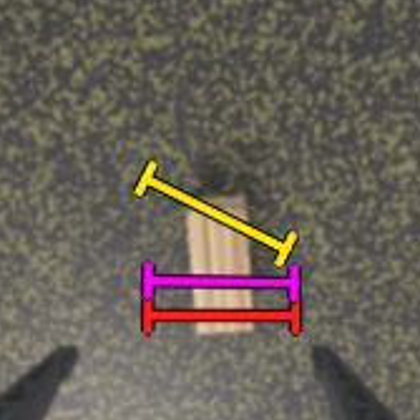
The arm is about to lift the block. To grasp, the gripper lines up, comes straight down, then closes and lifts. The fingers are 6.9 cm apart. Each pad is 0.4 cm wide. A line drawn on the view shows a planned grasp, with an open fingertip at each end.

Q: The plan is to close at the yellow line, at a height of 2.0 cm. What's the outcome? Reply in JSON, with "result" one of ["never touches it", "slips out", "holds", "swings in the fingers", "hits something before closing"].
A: {"result": "slips out"}
